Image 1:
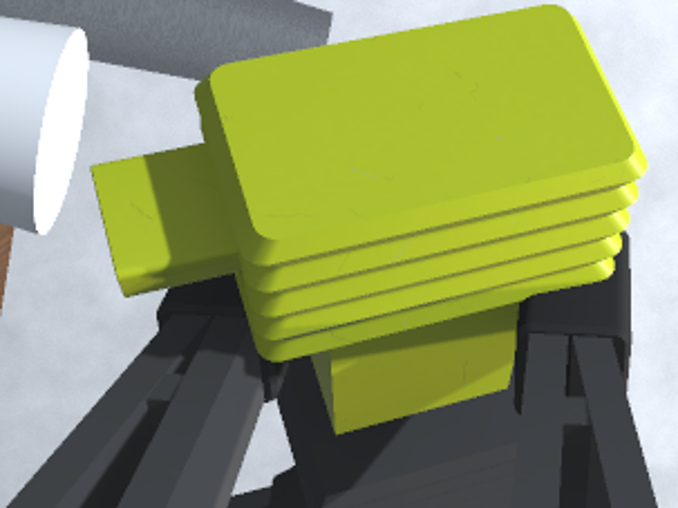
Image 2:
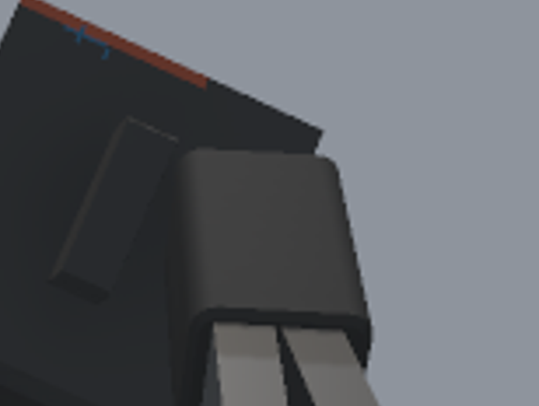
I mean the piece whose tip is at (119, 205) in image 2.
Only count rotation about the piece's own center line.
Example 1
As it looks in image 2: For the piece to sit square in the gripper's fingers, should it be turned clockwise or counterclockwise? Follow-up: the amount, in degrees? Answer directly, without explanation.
23.8° counterclockwise
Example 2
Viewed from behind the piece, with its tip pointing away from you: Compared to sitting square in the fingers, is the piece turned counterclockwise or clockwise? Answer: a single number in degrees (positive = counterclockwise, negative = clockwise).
23.8
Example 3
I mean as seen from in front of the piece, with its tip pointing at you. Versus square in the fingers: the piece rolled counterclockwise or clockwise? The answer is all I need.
clockwise
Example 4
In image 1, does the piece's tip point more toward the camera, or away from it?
away
